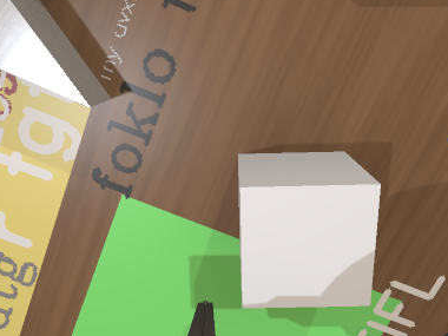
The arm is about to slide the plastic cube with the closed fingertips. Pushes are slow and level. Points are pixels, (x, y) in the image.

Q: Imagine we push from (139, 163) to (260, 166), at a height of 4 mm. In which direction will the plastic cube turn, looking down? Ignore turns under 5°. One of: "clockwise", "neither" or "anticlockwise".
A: clockwise
